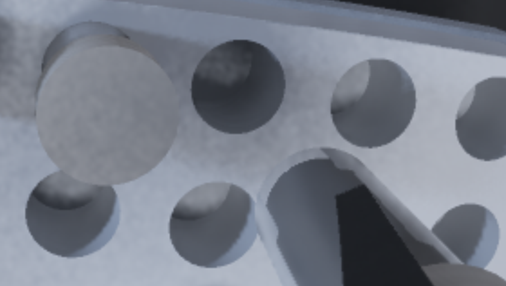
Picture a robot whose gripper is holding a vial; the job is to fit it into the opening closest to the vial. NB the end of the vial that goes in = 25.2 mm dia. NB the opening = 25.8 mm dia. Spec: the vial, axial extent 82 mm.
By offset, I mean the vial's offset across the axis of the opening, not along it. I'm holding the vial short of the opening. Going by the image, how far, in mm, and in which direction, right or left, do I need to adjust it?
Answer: 1.1 mm, right
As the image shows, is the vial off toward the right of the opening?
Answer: No
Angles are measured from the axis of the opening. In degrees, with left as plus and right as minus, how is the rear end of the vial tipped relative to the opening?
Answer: +6°
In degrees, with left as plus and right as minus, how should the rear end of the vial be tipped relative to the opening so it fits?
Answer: -6°
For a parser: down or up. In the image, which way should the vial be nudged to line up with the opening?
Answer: up
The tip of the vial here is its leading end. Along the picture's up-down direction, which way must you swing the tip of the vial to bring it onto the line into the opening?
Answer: Upward
